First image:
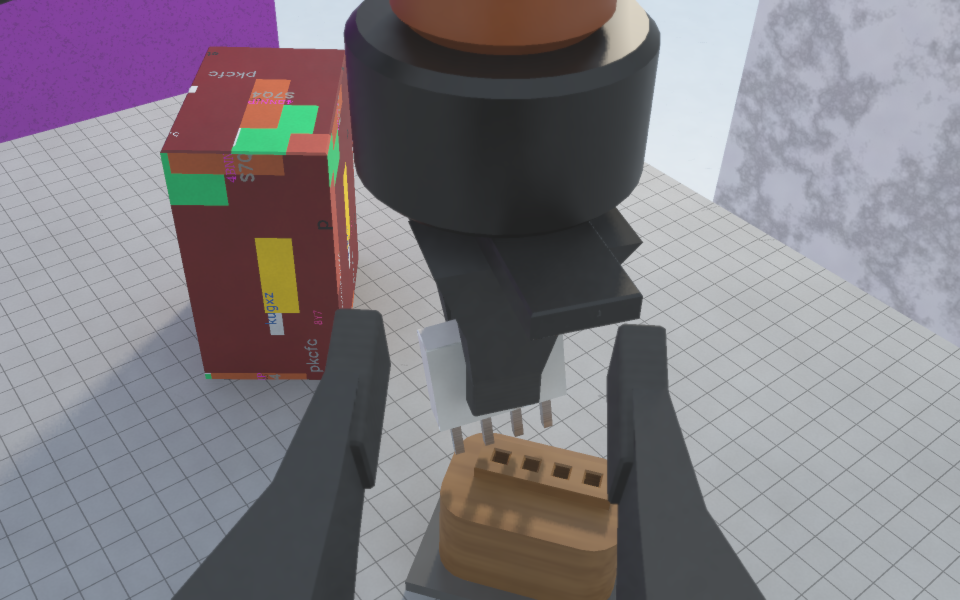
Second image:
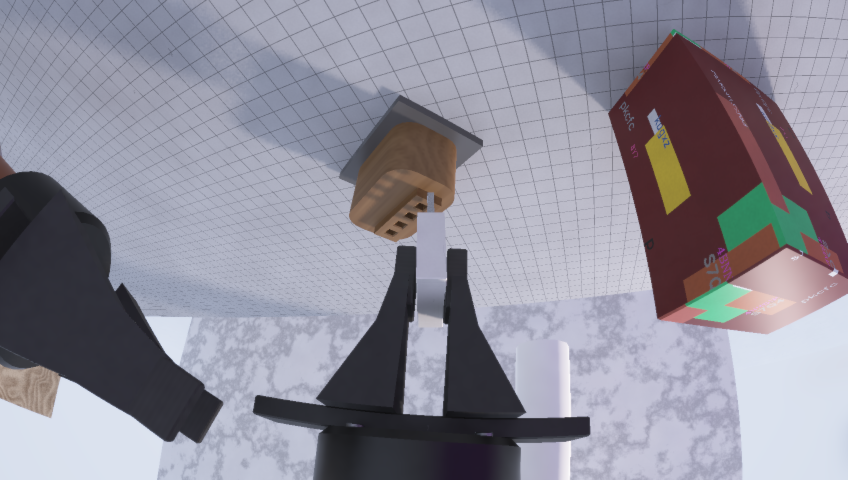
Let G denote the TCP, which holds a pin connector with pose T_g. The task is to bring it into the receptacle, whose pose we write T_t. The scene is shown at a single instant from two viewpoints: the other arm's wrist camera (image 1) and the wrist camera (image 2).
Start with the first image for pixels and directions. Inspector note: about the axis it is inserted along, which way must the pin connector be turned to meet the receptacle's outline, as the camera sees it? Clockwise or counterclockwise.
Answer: clockwise
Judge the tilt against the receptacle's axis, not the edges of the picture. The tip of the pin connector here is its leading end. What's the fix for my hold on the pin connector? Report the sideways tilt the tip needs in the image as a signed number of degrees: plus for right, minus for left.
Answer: -8°
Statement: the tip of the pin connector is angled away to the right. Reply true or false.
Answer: true
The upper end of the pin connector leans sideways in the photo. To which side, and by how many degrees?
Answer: Left, 8°
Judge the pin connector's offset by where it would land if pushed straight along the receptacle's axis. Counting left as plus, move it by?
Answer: -11.7 mm
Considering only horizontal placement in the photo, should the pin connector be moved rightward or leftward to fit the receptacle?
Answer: It should be moved rightward.
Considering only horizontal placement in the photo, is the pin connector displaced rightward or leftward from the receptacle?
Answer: It's displaced leftward.
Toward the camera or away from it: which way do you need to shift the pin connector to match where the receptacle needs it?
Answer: Toward
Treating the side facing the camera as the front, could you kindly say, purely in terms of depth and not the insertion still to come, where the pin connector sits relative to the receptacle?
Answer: Behind it
